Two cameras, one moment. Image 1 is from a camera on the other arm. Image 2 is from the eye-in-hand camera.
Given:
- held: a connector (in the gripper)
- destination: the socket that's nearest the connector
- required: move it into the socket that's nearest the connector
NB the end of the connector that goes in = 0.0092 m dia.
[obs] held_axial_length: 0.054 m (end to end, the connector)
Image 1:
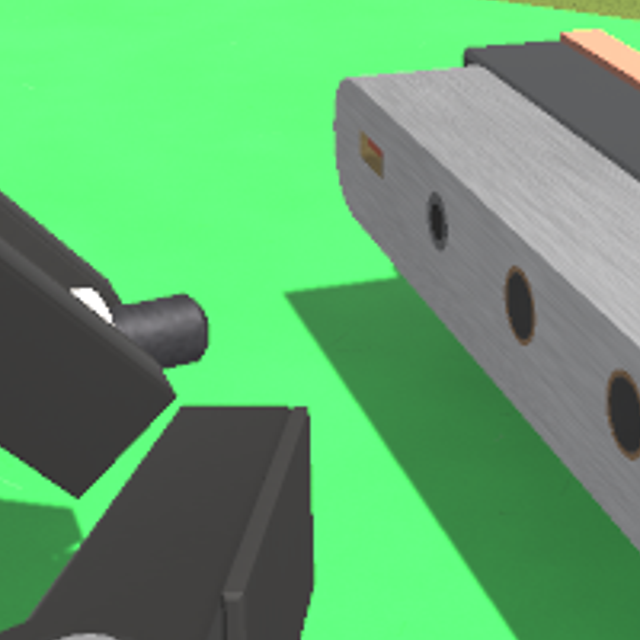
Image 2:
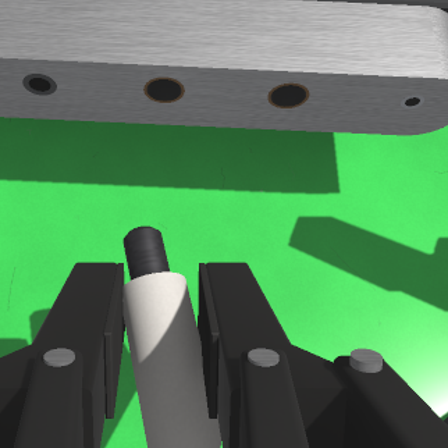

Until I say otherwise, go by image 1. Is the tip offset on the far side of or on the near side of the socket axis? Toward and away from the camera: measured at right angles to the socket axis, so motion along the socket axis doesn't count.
far side

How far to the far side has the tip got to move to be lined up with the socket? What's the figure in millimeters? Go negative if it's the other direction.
-2.6

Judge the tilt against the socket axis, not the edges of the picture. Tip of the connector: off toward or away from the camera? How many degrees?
Away, 13°

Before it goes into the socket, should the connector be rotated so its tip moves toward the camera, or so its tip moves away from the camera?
It should be rotated so its tip moves toward the camera.

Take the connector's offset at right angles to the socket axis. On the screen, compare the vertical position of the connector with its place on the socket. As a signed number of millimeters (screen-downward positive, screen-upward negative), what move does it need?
+3.5 mm

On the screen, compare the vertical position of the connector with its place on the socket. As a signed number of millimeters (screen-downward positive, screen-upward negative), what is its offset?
-3.5 mm
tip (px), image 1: (199, 325)
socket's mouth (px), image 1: (519, 306)
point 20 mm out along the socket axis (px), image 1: (381, 326)
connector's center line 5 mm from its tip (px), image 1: (163, 333)
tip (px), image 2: (141, 232)
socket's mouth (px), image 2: (164, 90)
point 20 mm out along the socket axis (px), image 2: (161, 153)
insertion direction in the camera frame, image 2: [0.04, -0.89, 0.46]
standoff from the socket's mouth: 43.6 mm
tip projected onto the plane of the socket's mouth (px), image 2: (150, 85)
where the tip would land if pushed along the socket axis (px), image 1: (509, 282)
